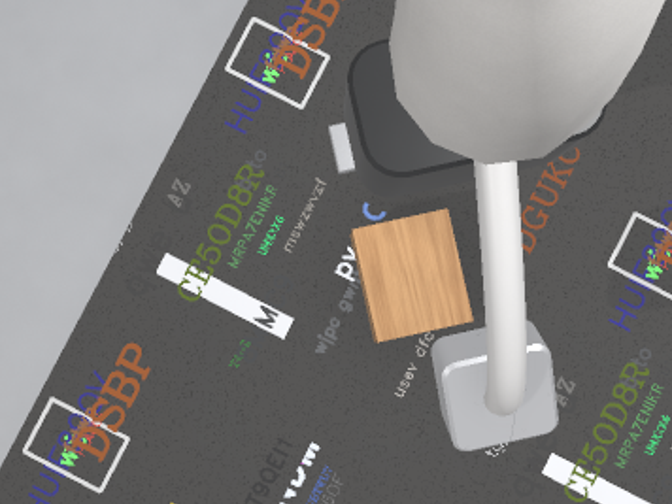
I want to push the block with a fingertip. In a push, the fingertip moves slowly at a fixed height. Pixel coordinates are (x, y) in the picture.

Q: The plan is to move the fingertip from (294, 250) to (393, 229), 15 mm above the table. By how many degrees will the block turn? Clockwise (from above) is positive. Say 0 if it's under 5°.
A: 35
